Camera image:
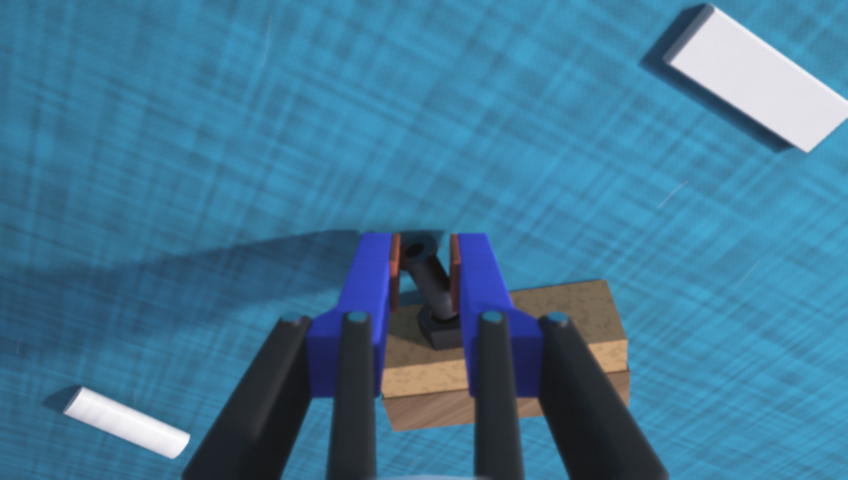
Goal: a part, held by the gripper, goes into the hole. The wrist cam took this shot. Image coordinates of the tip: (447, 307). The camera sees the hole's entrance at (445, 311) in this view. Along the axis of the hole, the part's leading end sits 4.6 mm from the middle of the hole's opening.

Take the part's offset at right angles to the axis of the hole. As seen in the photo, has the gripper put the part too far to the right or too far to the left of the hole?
It has put it too far to the right.
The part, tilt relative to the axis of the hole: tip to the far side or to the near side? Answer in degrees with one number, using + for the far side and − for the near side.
-3
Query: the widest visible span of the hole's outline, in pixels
33
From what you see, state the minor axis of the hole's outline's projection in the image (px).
24
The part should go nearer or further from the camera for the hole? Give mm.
Further, 2.8 mm.
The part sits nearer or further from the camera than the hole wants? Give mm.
Nearer, 2.8 mm.
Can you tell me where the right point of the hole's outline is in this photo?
(462, 307)
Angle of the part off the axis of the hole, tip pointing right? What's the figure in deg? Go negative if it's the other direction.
+13
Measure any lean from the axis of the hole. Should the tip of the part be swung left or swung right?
It should be swung left.
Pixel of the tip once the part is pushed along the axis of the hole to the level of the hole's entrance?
(449, 316)
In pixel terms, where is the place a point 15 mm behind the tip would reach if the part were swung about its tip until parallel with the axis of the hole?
(439, 274)
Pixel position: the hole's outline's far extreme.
(443, 300)
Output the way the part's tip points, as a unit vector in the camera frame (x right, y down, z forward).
[0.41, 0.72, 0.56]
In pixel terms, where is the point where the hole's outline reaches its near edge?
(448, 323)
